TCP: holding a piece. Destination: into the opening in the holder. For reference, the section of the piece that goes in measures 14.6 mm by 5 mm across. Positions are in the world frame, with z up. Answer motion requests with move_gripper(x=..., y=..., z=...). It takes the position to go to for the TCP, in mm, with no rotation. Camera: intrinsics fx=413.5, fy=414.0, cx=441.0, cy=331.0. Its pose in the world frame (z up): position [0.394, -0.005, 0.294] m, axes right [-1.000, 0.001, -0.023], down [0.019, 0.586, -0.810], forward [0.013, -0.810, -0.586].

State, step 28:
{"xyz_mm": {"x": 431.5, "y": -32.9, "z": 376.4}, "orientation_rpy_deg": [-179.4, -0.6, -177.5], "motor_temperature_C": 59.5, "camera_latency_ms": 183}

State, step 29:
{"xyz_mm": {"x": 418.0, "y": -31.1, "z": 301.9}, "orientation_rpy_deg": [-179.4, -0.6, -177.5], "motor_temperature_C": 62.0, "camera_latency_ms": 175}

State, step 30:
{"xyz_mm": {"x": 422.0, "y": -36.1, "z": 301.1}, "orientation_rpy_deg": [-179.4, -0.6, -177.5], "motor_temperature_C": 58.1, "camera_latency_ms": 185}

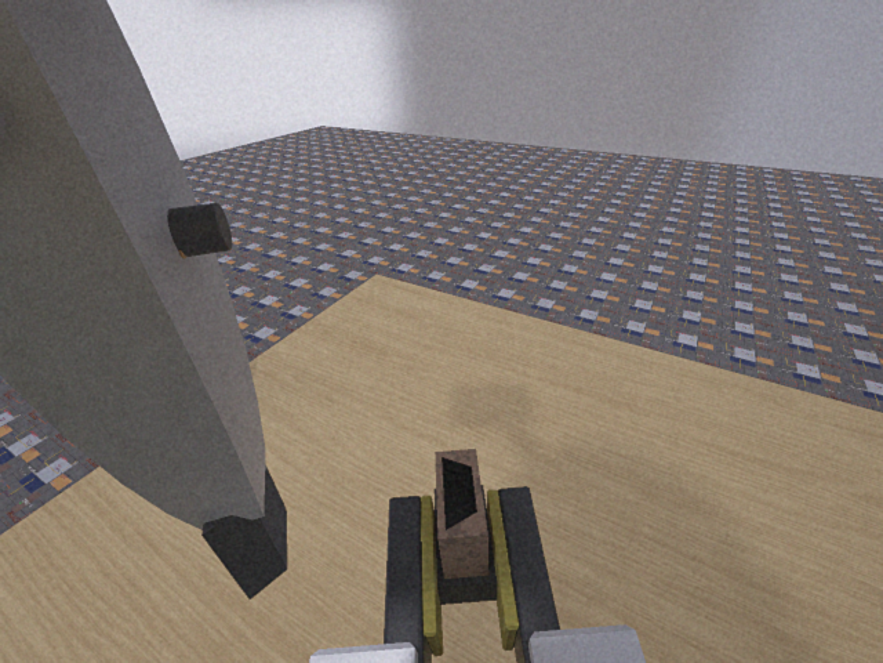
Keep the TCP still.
move_gripper(x=422.0, y=-36.1, z=301.1)

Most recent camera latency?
185 ms

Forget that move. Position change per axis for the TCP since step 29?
{"x": 4.0, "y": -5.0, "z": -0.8}
